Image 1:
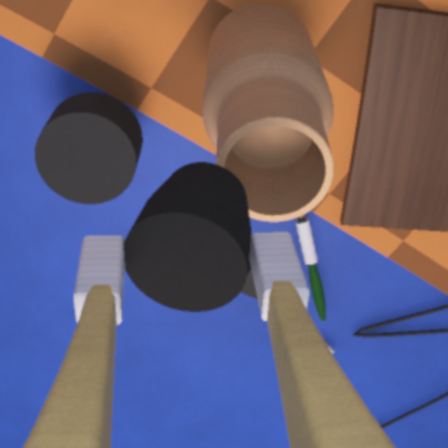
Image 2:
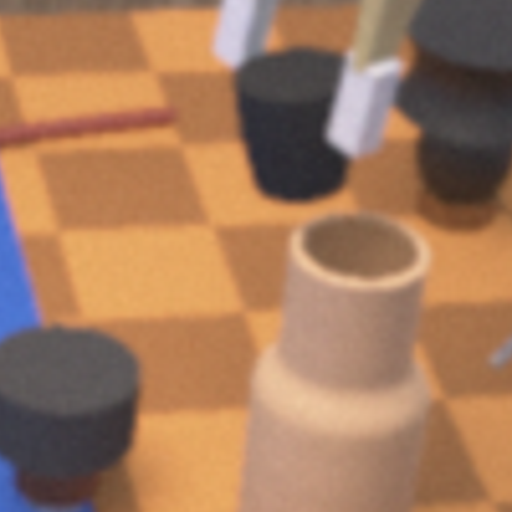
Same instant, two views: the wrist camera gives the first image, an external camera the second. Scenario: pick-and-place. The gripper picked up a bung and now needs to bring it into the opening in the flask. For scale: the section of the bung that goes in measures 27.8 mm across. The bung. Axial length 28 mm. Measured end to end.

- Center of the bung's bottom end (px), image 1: (205, 197)
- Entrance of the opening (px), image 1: (275, 172)
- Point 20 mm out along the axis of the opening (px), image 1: (279, 211)
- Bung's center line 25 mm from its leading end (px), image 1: (186, 256)
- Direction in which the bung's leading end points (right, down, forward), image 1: [0.21, -0.60, 0.78]
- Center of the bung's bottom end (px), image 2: (300, 182)
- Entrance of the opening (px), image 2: (360, 247)
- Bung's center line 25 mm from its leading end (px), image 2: (296, 86)
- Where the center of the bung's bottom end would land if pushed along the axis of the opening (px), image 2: (295, 217)
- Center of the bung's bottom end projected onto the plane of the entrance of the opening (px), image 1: (207, 179)

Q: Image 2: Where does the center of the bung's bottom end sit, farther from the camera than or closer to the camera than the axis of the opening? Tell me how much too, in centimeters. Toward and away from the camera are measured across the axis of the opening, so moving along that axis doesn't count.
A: Farther, 0.99 cm

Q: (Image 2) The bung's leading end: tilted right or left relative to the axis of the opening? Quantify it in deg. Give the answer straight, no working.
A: Right, 8°

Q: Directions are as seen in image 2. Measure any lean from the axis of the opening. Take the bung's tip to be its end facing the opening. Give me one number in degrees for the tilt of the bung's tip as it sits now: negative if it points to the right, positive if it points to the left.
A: -8°

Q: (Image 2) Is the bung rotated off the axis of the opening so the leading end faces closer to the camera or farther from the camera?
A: Closer

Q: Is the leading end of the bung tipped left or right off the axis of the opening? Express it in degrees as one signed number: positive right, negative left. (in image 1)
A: 8

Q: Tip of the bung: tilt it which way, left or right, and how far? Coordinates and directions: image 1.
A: 8° to the left
